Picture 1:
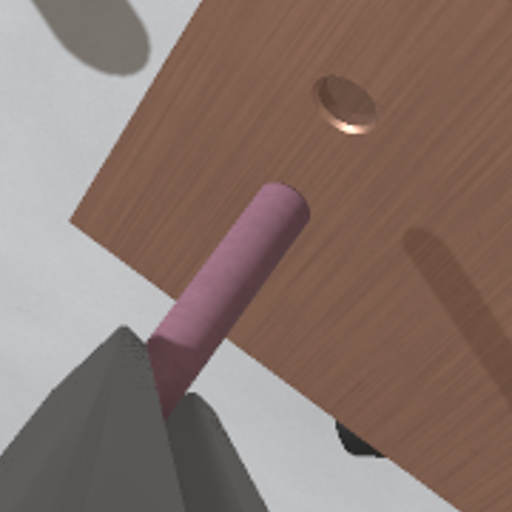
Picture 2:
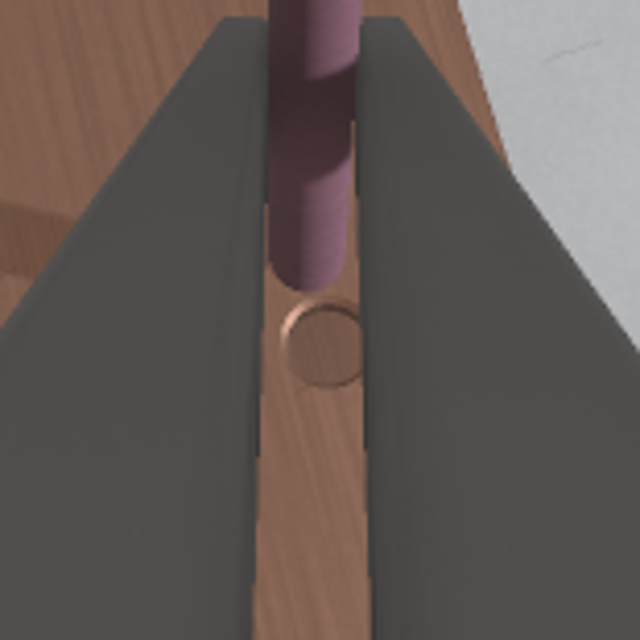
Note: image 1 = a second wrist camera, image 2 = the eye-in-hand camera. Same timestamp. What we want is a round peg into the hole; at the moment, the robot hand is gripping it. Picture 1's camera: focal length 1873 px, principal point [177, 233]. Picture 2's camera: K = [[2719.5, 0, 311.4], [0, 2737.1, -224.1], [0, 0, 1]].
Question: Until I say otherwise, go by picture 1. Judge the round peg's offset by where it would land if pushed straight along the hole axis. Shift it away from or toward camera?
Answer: Toward
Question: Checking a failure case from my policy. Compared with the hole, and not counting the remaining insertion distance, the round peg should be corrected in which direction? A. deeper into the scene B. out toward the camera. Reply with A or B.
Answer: B
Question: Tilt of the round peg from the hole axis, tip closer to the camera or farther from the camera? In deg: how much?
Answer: 0°
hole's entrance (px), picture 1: [344, 105]
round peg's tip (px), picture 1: [288, 200]
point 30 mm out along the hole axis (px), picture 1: [183, 329]
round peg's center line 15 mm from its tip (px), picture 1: [205, 313]
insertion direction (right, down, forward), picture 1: [0.50, -0.67, 0.55]
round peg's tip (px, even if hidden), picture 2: [306, 258]
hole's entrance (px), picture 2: [328, 341]
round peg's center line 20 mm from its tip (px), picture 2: [310, 143]
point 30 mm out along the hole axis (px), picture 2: [330, 181]
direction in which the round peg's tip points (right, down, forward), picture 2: [-0.01, 0.51, 0.86]
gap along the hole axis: 11 mm
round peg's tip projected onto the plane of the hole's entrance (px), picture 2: [307, 313]
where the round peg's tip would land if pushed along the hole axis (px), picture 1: [342, 123]
